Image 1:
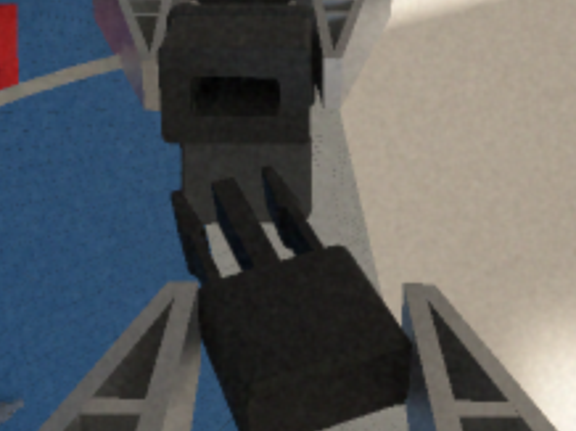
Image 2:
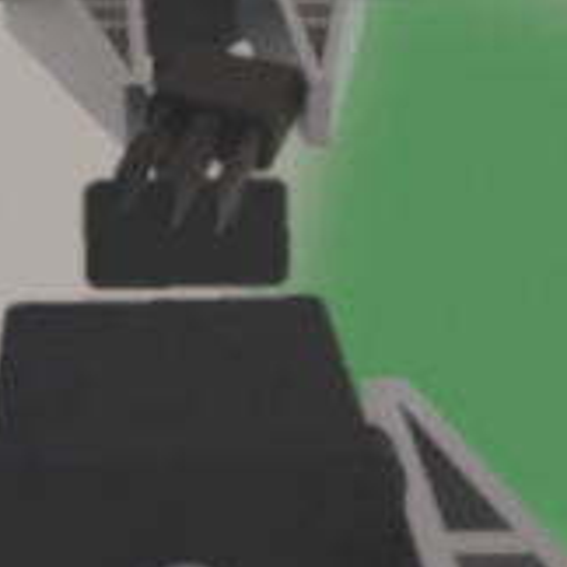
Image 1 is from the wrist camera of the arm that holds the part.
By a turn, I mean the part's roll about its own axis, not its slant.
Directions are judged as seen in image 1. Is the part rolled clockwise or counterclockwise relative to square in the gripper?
counterclockwise

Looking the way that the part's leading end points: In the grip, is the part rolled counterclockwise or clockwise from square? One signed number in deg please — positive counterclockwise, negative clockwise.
6
